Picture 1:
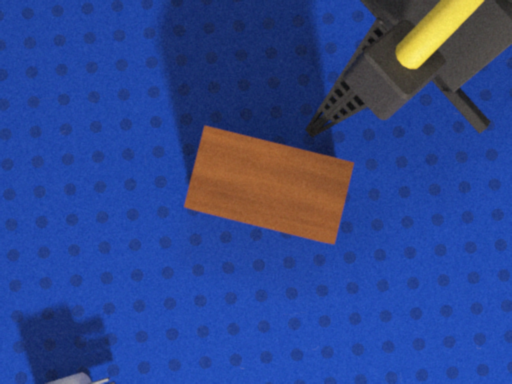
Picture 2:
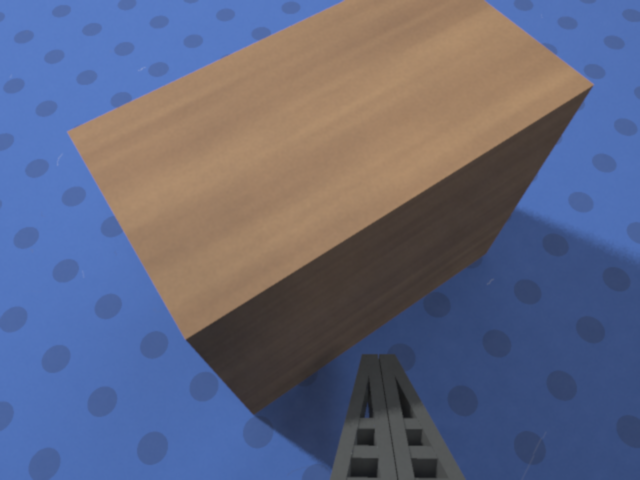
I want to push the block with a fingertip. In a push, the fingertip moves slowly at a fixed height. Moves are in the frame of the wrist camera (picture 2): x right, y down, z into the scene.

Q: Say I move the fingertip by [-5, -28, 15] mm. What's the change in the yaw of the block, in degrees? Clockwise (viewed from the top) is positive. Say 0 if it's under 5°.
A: 0

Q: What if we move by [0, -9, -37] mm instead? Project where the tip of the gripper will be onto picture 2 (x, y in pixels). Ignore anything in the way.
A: [410, 366]

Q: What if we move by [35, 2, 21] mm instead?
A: [508, 353]
